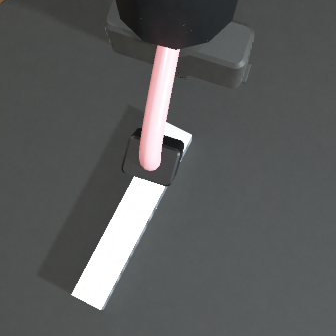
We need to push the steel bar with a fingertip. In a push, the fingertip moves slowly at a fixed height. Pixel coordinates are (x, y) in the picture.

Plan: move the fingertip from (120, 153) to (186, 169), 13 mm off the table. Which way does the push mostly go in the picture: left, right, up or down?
right

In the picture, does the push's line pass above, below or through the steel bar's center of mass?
Above it

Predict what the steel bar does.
It slides, and turns clockwise by about 25° (seen from above).
